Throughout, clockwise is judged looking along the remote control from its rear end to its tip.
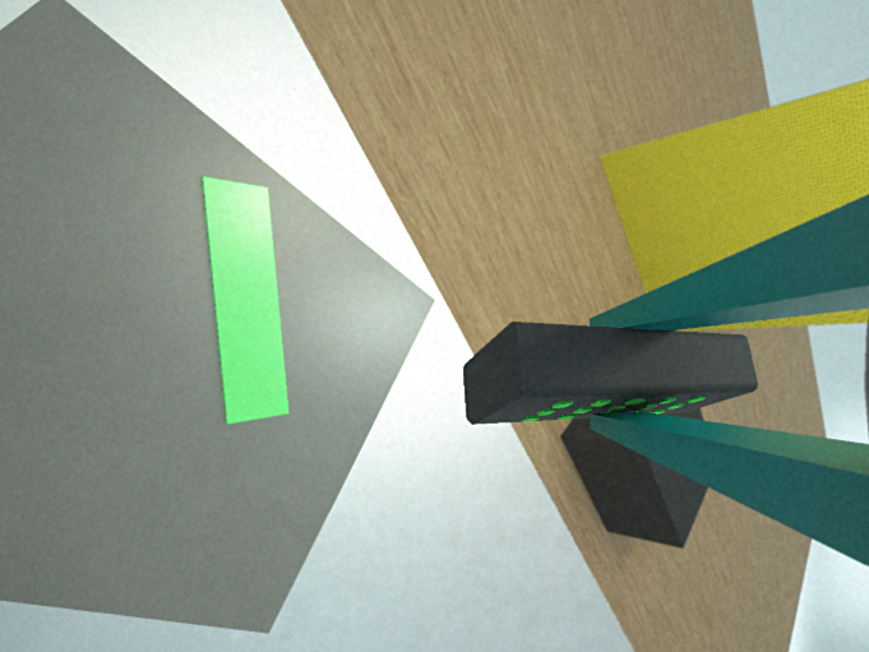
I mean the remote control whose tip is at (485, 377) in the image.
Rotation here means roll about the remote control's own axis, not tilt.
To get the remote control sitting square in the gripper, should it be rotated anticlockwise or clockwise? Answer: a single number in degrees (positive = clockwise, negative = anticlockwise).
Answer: -16
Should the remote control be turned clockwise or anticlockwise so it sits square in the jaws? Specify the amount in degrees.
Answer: Anticlockwise, 16°
